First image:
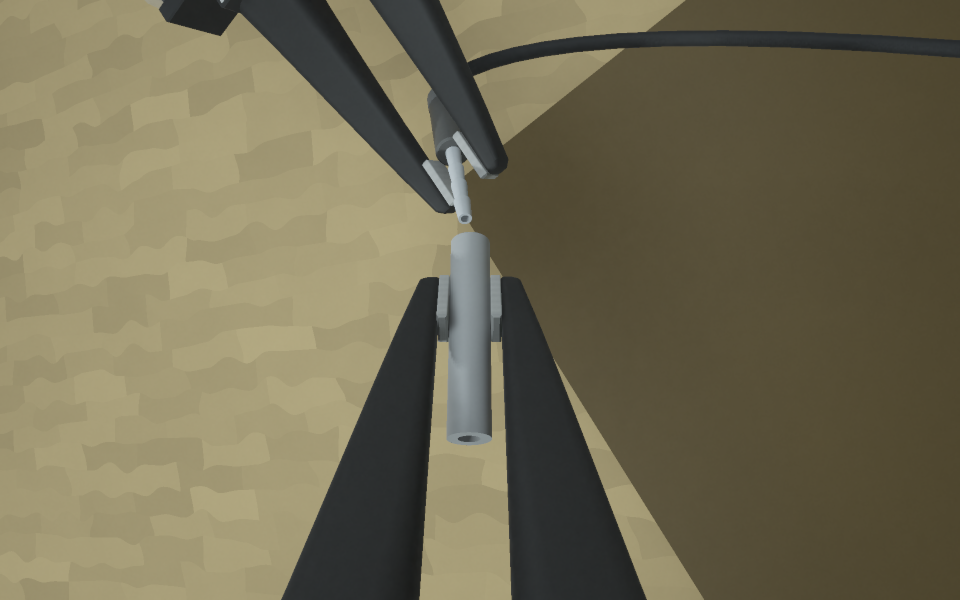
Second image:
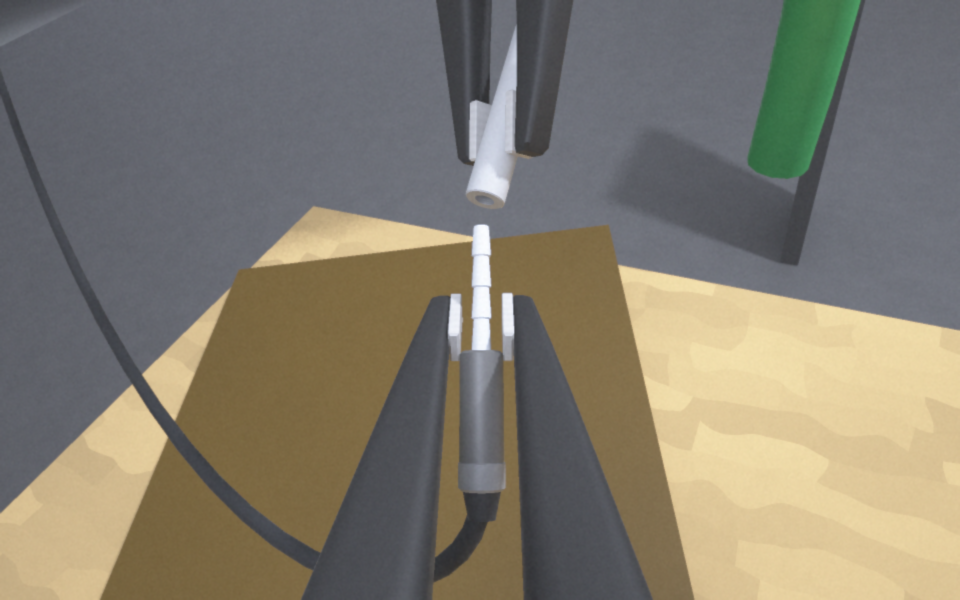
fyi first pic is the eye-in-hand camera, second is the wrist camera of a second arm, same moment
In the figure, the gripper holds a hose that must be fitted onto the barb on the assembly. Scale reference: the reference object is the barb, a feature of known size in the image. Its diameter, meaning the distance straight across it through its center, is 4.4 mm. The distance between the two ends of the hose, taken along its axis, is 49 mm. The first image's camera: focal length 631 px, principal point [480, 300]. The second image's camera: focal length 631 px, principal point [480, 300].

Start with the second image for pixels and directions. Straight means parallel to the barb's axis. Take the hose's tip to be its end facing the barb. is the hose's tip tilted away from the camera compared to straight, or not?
no
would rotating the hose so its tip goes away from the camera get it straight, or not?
yes
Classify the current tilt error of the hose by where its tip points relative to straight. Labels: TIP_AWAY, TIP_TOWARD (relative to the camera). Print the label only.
TIP_TOWARD
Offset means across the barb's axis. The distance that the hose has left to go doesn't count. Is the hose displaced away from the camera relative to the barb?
Yes
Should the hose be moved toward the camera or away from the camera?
toward the camera
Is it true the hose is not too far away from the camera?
No
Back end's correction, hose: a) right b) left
b
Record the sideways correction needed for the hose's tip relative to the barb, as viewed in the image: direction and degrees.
Right, 15°
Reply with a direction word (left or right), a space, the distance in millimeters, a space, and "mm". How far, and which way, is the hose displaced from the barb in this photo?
right 0.8 mm
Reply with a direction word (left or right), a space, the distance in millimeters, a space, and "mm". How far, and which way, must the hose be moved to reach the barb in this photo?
left 0.8 mm
